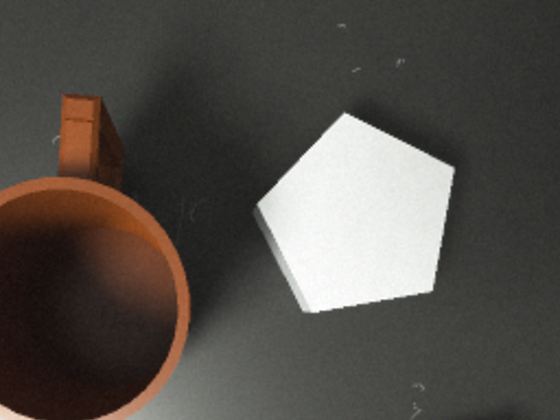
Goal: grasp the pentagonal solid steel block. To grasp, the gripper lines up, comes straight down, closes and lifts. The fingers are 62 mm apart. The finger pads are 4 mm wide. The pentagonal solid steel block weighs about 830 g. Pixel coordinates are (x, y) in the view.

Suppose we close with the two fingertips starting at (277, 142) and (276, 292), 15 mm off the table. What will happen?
It slips out as the fingers close.
